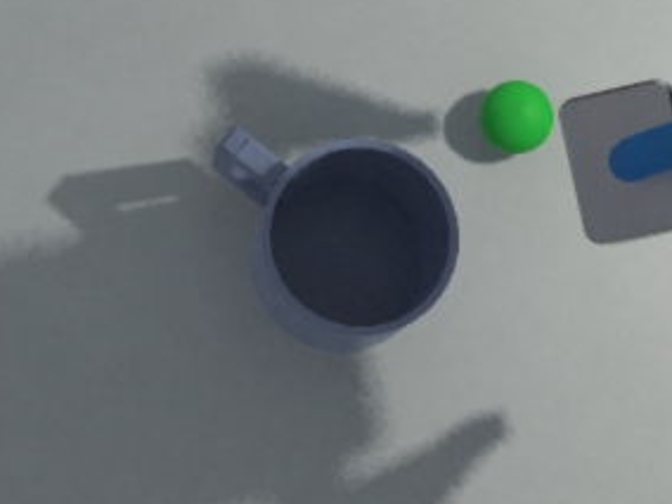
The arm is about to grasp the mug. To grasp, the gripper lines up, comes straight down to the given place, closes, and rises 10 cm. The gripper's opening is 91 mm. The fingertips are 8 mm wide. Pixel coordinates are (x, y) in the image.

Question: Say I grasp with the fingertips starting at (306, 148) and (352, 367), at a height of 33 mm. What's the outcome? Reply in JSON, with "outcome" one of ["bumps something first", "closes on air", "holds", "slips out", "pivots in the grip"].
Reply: {"outcome": "holds"}
